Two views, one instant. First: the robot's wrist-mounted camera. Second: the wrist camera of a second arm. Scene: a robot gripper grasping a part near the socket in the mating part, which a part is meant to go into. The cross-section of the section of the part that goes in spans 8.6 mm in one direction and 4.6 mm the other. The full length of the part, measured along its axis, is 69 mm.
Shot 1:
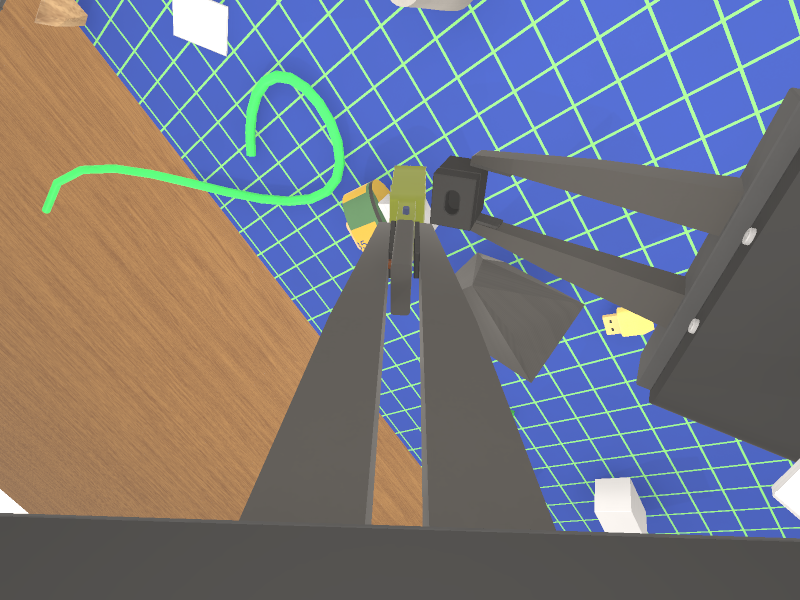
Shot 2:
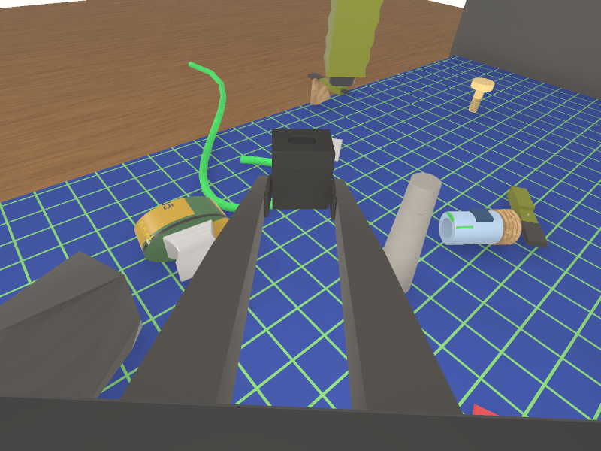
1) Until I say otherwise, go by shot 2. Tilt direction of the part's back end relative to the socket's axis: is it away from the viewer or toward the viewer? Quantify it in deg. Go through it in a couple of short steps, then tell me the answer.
If it were straight, the part would be seen about 71° from end-on
It's seen about 53° from end-on
Its back end leans 71 - 53 = 18° toward the viewer, so its tip points away from the viewer
=> 18° toward
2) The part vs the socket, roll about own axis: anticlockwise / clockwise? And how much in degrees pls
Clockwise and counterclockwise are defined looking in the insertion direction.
1° anticlockwise
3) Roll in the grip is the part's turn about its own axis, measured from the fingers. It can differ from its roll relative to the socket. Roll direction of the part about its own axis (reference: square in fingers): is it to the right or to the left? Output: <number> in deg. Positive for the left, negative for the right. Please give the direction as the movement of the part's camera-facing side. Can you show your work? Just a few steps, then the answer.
Across its tip, its midline runs from (329, 81) to (353, 82)
Square in the fingers, that would run from (329, 81) to (353, 82)
So it's rolled about 0°
=> 0
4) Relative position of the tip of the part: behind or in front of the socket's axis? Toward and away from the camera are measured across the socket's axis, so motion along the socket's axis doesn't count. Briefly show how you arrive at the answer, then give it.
Shot 2: tip at (341, 81), socket at (302, 139)
Shot 1: tip at (410, 177), socket at (451, 203)
Let g be the gap along the axis, d the offset away from shot 2's camera, and s the offset to the right in shot 2
s ≈ 11.0 mm
In shot 2 it looks 19.1 mm out along the axis: 0.88 g + 0.47 d - 0.02 s = 19.1
In shot 1 it looks -16.4 mm across the axis (right is positive): -0.93 d - 0.36 s = -16.4
Solving: g = 14.8 mm, d = 13.4 mm
=> Behind
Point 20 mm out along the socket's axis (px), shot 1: (435, 224)
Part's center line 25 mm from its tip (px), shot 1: (407, 208)
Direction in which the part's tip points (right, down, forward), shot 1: [0.05, -0.57, 0.82]
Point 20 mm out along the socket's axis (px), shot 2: (305, 77)
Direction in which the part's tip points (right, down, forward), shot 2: [-0.05, 0.50, 0.86]
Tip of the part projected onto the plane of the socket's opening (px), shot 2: (336, 124)
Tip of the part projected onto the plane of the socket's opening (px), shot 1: (424, 164)
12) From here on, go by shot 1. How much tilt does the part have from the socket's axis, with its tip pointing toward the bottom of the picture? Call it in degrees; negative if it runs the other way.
-1
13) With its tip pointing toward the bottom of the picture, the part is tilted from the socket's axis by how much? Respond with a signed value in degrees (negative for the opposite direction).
-1
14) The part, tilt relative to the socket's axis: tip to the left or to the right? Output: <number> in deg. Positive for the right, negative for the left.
-18
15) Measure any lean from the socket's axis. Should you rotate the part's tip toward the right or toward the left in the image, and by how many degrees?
Toward the right, 18°
